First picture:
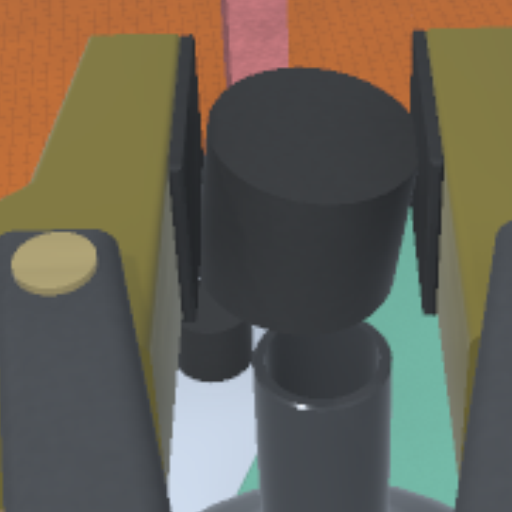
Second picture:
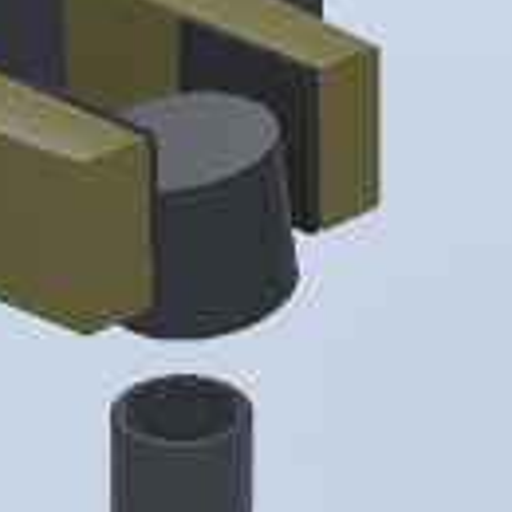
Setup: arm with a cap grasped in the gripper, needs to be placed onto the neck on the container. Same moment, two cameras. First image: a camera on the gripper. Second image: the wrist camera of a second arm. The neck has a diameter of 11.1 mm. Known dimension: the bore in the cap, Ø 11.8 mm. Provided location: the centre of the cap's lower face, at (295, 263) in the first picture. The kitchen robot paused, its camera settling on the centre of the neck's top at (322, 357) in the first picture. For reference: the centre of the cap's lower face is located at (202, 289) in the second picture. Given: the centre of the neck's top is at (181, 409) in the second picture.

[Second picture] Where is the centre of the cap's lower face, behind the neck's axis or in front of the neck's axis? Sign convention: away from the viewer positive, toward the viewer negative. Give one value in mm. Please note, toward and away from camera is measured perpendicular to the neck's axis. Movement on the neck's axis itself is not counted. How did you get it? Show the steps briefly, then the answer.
The second picture: bottom at (202, 289), neck at (181, 409)
The first picture: bottom at (295, 263), neck at (322, 357)
Let g be the gap along the axis, d the offset away from the second picture's camera, and s the offset to the right in the second picture
s ≈ 1.6 mm
In the second picture it looks 8.8 mm out along the axis: 0.86 g + 0.5 d = 8.8
In the first picture it looks 6.9 mm out along the axis: 0.71 g - 0.53 d + 0.47 s = 6.9
Solving: g = 9.5 mm, d = 1.2 mm
Answer: 1.2
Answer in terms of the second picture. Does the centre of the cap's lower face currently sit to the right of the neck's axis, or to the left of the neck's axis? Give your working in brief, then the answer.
Bottom at (202, 289), neck at (181, 409)
Gap along the axis ≈ 9.6 mm
Pushed straight on, it lands at (202, 401)
Its miss has a component of 20.2 px to the right
Scale that way ≈ 13.0 px/mm
Offset = 20.2 / 13.0 = 1.6 mm
Answer: right
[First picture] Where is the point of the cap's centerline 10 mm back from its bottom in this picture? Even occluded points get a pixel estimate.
(310, 162)
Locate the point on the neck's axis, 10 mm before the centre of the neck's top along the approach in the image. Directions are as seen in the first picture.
(320, 260)
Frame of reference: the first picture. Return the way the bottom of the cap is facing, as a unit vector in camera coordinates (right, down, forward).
[-0.14, 0.77, 0.62]
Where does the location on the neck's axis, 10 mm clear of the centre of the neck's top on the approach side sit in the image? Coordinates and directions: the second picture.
(181, 291)
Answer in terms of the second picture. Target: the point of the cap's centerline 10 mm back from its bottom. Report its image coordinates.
(184, 173)
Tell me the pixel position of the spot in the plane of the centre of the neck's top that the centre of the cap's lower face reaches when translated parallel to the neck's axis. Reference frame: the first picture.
(297, 356)
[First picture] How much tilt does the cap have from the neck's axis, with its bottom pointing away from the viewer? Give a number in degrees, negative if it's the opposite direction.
4
